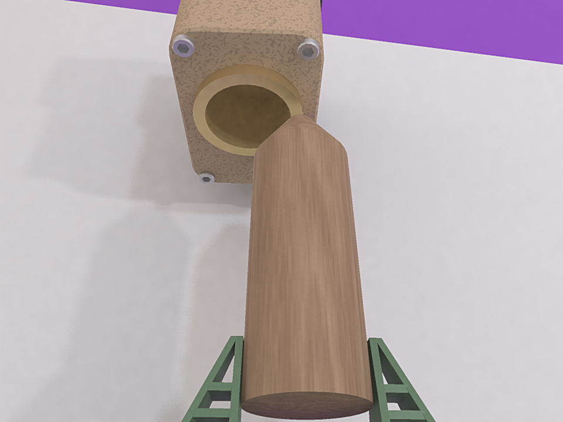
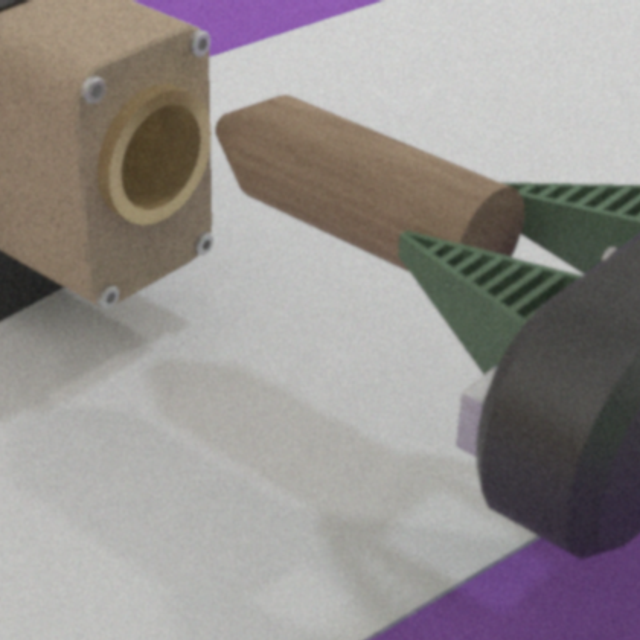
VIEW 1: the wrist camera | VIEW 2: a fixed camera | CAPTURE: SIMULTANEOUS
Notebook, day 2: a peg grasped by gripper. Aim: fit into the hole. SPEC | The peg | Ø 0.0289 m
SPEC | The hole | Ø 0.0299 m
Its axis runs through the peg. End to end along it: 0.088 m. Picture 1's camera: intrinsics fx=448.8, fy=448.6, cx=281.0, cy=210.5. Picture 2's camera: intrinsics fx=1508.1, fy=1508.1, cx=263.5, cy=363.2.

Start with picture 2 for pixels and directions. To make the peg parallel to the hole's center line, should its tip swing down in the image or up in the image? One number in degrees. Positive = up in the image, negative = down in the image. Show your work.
Tip at (224, 126)
50 mm back along its center line: (367, 189)
If it were straight, that would be at (366, 190)
The difference has a component of 0.7 px up in the image
At about 3.98 px/mm, that's 0.7 / 3.98 = 0.2 mm
Its rear end leans asin(0.2 / 50) = 0° that way
Answer: 0
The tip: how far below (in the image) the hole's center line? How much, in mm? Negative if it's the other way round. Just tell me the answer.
-14.8
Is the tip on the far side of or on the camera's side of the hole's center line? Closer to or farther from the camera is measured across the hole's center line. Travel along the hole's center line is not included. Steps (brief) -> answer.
Picture 2: tip at (224, 126), hole at (161, 158)
Picture 1: tip at (299, 122), hole at (248, 119)
Let g be the gap along the axis, d the offset away from picture 2's camera, and s the offset downward in picture 2
s ≈ -14.8 mm
In picture 2 it looks 11.6 mm out along the axis: 0.77 g + 0.64 d + 0.02 s = 11.6
In picture 1 it looks 16.9 mm across the axis (right is positive): 0.84 d - 0.54 s = 16.9
Solving: g = 6.6 mm, d = 10.6 mm
Answer: far side
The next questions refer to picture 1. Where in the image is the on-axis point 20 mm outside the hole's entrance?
(244, 162)
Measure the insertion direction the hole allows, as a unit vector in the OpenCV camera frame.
[0.01, -0.82, 0.57]
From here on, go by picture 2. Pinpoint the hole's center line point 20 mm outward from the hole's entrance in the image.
(215, 183)
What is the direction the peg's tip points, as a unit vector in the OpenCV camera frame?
[-0.74, -0.41, 0.54]
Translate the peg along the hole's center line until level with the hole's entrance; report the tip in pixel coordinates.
(206, 118)
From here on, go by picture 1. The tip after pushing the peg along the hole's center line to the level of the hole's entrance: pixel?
(299, 108)
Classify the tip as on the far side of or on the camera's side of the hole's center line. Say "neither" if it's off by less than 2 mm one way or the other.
camera's side
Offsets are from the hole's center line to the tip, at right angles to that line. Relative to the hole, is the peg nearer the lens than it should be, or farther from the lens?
Nearer
